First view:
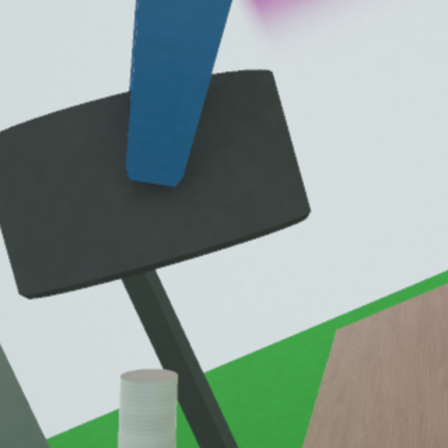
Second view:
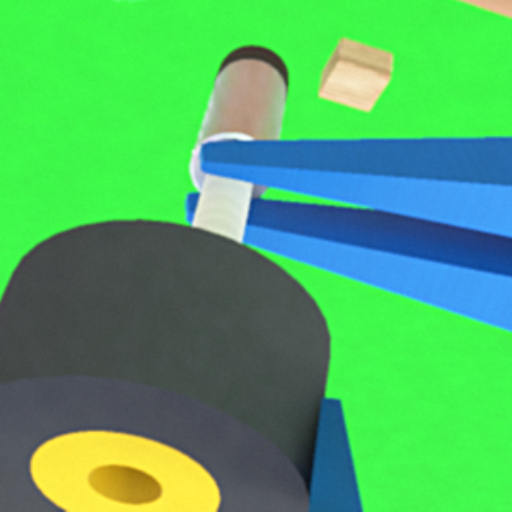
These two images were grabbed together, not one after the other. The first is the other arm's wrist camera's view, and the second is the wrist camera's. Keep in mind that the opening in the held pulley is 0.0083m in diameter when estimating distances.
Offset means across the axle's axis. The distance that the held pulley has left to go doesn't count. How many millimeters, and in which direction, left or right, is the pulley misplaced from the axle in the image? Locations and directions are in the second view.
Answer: 3.0 mm, left
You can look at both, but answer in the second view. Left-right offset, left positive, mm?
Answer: 3.0 mm
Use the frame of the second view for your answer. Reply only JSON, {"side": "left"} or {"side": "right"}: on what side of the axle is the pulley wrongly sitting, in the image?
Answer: {"side": "left"}
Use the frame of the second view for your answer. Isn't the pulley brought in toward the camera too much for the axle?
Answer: Yes
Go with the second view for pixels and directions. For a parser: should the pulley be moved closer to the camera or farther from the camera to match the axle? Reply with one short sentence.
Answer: It should be moved farther from the camera.
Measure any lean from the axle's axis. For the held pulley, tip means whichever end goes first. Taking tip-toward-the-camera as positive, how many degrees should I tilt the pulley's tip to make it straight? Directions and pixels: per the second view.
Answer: -17 degrees
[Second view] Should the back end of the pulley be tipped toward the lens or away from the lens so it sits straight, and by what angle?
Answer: Toward the lens, 17°
